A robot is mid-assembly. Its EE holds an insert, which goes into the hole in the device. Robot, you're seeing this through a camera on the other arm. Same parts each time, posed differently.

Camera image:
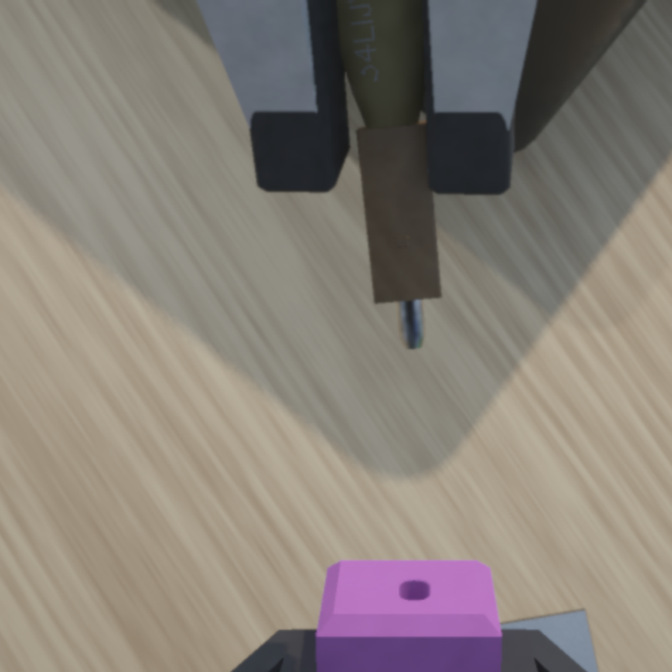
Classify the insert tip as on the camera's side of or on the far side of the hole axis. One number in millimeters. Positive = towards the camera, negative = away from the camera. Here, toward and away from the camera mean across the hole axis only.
0.2
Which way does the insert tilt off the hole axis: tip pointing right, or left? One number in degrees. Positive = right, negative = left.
5
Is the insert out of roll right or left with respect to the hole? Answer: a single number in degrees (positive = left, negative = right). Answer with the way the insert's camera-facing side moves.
0
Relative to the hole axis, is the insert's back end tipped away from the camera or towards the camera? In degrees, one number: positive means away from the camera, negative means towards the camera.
0
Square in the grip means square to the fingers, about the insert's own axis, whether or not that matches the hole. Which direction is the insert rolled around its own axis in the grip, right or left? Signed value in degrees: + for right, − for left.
7
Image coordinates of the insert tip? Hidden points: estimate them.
(413,345)
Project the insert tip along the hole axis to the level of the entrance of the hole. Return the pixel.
(413,590)
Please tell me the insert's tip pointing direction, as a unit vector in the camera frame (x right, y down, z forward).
[0.09, 0.95, 0.30]

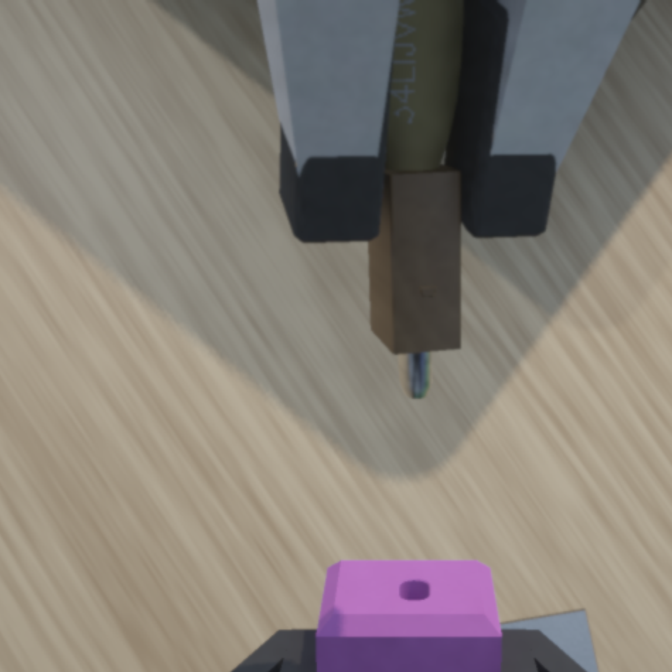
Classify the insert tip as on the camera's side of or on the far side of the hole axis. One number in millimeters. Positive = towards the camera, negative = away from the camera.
4.9
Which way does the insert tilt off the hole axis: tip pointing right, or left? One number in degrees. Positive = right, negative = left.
1
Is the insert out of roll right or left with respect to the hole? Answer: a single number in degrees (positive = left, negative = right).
-15
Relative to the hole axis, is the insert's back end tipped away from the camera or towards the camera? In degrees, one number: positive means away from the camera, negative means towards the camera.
-2
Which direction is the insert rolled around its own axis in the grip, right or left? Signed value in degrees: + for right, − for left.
0
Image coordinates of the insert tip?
(415,393)
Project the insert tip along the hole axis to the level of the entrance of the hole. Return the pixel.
(414,613)
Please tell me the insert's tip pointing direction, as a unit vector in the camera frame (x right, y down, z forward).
[0.02, 0.94, 0.33]

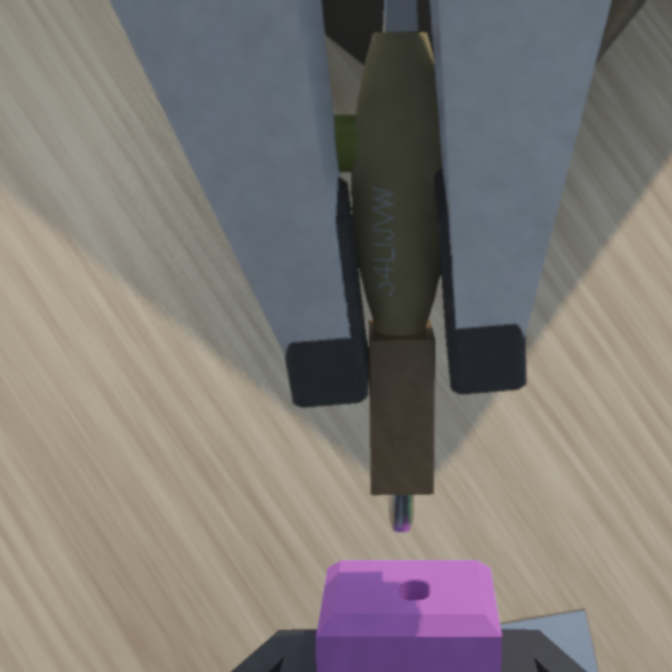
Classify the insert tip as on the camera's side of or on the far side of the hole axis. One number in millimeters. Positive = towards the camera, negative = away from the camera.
-0.4
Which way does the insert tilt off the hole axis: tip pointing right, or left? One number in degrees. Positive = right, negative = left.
0
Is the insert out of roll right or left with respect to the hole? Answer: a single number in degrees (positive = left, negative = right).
-2
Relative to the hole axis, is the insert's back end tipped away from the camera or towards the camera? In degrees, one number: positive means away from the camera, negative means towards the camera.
0
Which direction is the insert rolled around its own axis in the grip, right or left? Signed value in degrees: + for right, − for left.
2
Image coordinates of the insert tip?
(401,526)
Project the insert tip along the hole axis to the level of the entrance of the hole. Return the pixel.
(401,587)
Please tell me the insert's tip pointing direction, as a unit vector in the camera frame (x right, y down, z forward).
[0.00, 0.95, 0.30]

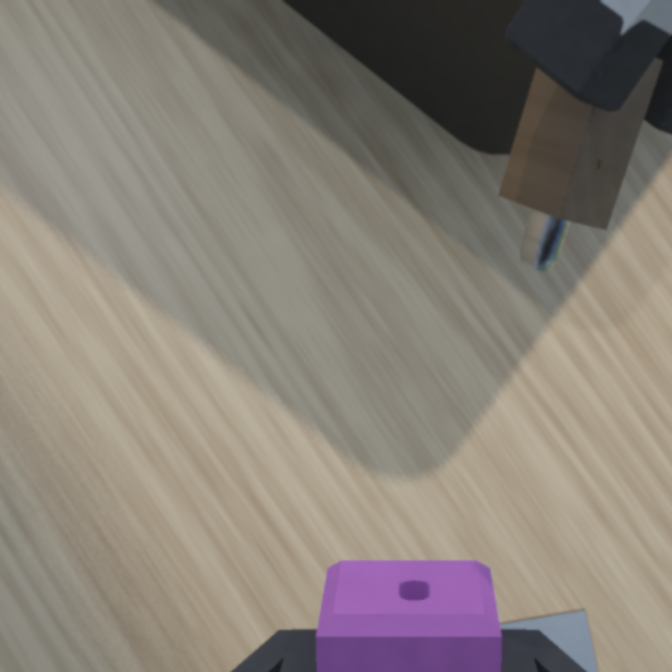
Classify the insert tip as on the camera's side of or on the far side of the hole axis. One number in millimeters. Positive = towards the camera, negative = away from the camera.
-0.6
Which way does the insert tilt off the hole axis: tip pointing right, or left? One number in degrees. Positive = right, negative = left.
-16
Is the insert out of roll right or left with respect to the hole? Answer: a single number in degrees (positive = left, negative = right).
-32
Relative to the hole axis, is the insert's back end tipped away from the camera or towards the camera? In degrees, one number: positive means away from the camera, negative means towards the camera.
2
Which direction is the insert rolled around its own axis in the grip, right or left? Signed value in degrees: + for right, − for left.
-20
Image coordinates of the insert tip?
(534,267)
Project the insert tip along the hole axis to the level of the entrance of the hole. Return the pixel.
(523,589)
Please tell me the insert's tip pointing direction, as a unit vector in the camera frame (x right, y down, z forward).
[-0.27, 0.92, 0.28]

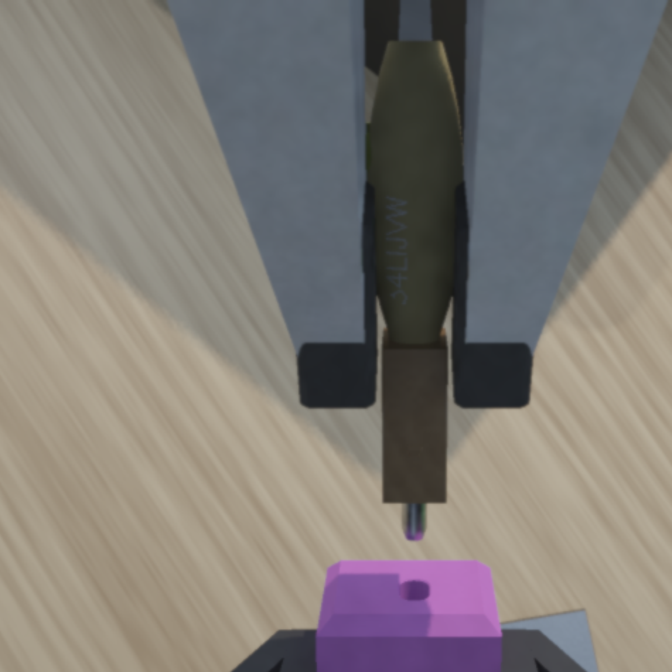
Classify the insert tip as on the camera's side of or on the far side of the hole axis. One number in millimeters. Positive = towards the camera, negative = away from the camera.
0.0
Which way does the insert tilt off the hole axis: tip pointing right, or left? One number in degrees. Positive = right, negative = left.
0
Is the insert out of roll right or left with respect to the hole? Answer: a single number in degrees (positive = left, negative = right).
0
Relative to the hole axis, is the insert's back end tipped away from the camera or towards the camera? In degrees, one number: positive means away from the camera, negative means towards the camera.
0
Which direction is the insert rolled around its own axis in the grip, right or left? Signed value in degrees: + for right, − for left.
0
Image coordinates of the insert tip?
(414,535)
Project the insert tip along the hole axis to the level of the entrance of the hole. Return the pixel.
(414,589)
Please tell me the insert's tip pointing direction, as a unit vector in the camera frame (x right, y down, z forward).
[0.00, 0.95, 0.30]

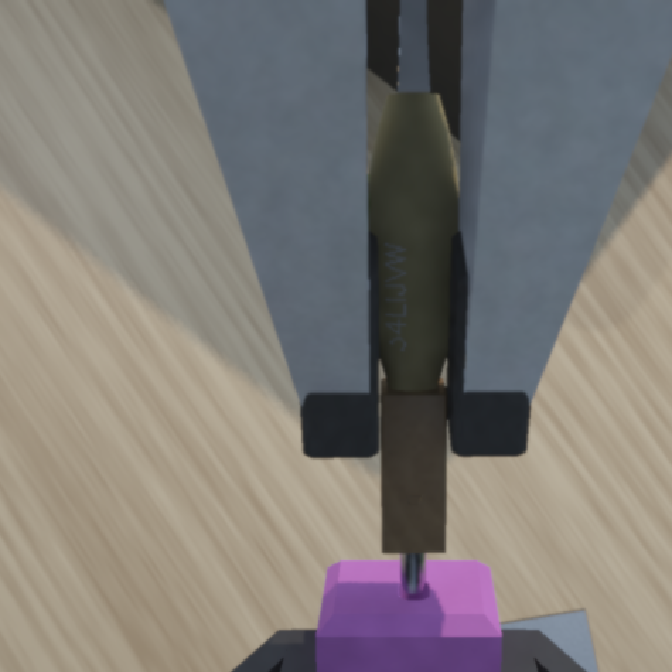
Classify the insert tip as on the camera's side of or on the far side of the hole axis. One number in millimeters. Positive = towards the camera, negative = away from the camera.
2.9
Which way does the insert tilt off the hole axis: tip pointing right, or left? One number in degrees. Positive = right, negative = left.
0
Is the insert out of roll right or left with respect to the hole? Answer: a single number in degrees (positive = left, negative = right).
-1
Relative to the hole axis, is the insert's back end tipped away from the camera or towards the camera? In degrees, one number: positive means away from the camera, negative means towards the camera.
5
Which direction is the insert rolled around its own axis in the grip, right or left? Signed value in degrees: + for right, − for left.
-1
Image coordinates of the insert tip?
(412,587)
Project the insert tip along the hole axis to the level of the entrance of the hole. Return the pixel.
(412,603)
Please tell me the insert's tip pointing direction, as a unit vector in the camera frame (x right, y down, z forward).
[0.00, 0.98, 0.21]

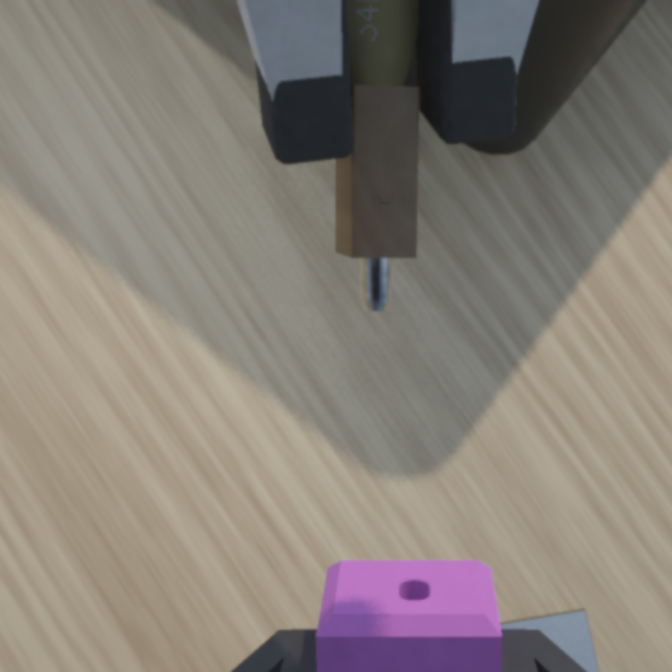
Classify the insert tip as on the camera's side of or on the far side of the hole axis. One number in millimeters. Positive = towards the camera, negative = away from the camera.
-2.1
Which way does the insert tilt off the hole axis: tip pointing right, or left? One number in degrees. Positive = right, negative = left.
-1
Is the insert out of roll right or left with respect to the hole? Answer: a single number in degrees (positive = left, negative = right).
-13
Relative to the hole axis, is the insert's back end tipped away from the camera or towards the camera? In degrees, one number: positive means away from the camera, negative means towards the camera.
5
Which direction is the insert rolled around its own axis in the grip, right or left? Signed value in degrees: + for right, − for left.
1
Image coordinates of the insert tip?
(374,309)
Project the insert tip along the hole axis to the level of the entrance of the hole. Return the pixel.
(376,579)
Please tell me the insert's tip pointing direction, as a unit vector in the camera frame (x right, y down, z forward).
[-0.01, 0.98, 0.21]
